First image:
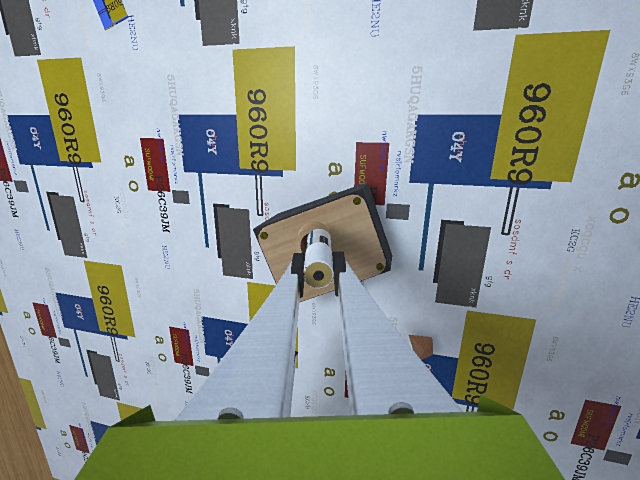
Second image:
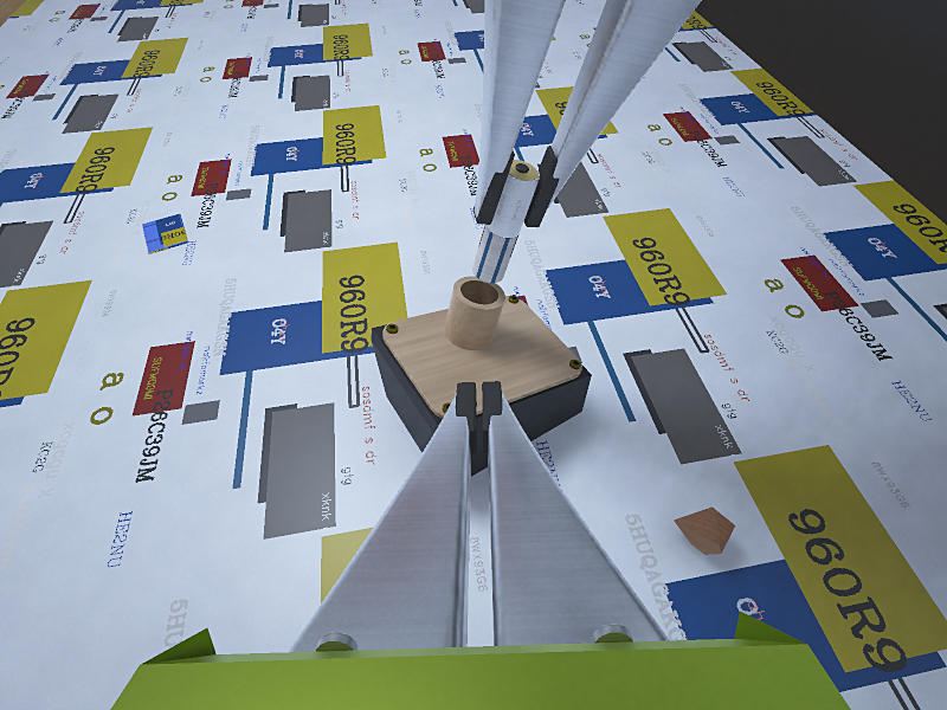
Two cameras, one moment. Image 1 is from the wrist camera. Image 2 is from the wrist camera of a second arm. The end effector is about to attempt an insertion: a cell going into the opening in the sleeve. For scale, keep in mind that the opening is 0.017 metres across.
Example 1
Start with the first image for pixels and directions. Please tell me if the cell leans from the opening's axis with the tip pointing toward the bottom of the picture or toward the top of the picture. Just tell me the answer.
Up

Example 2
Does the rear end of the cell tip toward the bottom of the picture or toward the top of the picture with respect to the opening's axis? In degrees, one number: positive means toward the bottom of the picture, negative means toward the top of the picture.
7

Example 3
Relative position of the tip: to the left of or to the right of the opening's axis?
Right
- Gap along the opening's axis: 6.8 mm
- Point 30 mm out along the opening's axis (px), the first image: (312, 258)
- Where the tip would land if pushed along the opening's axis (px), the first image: (319, 237)
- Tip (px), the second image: (487, 272)
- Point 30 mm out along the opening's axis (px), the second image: (495, 232)
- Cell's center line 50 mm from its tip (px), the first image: (318, 274)
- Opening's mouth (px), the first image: (313, 245)
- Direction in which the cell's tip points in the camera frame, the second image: [-0.24, 0.62, 0.75]
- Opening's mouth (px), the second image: (479, 292)

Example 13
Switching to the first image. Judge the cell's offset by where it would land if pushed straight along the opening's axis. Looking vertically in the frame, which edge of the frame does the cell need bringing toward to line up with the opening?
The bottom edge
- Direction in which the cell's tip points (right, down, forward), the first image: [0.00, -0.33, 0.94]
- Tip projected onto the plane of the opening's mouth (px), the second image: (484, 285)
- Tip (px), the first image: (319, 239)

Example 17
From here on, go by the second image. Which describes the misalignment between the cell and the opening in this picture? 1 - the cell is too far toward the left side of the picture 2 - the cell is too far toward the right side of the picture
2

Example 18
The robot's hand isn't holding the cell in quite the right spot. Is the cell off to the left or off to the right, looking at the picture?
It's off to the right.
